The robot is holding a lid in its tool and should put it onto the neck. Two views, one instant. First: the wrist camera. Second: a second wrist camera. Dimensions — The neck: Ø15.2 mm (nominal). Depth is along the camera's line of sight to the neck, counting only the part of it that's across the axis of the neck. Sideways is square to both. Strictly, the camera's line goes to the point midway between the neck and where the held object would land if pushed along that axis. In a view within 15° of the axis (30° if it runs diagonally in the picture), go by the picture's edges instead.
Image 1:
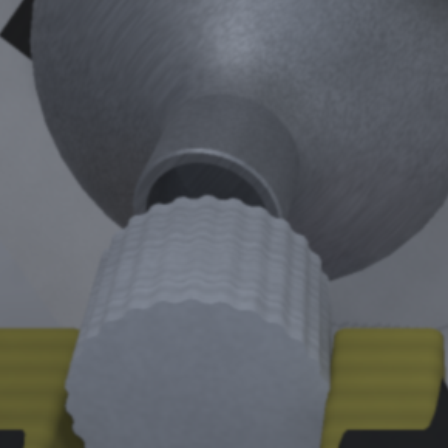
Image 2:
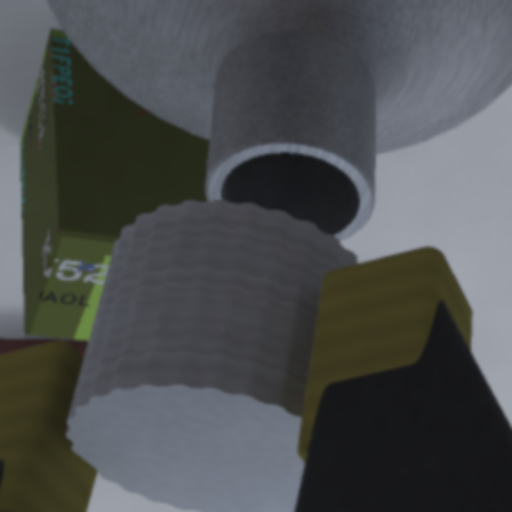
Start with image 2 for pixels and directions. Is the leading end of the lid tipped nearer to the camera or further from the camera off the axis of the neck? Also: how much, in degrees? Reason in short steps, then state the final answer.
If it were straight, the lid would be seen about 53° from end-on
It's seen about 56° from end-on
Its rear end leans 56 - 53 = 3° further from the camera, so its leading end points nearer to the camera
Answer: Nearer, 3°
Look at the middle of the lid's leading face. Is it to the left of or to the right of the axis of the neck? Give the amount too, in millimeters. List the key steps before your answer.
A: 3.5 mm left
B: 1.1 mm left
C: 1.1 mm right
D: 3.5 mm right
Leading end at x=245, y=282, neck at x=291, y=199
Gap along the axis ≈ 10.7 mm
Pushed straight on, it lands at x=252, y=187
Its miss has a component of 39.1 px to the left
Scale that way ≈ 11.33 px/mm
Offset = 39.1 / 11.33 = 3.5 mm
Answer: A
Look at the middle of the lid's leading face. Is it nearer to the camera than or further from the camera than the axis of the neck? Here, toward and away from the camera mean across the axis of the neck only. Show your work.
Image 2: leading end at x=245, y=282, neck at x=291, y=199
Image 1: leading end at x=215, y=298, neck at x=207, y=218
Let g be the gap along the axis, d the offset away from image 2's camera, and s the offset to the right in image 2
s ≈ -3.5 mm
In image 2 it looks 7.3 mm out along the axis: 0.76 g + 0.65 d + 0.01 s = 7.3
In image 1 it looks 6.8 mm out along the axis: 0.52 g - 0.85 d - 0.04 s = 6.8
Solving: g = 10.7 mm, d = -1.3 mm
Answer: Nearer
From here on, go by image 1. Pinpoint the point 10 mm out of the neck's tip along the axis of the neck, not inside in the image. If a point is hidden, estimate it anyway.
x=187, y=270
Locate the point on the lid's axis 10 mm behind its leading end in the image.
x=207, y=360
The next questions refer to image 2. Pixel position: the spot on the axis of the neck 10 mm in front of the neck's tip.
x=286, y=288
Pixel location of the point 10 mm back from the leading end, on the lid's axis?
x=225, y=382
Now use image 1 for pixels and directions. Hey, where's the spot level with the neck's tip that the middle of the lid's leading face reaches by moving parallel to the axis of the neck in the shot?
x=235, y=242
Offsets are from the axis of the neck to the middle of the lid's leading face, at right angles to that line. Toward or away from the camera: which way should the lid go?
Toward the camera
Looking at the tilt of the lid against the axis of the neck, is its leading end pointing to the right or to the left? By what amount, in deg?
Left, 6°
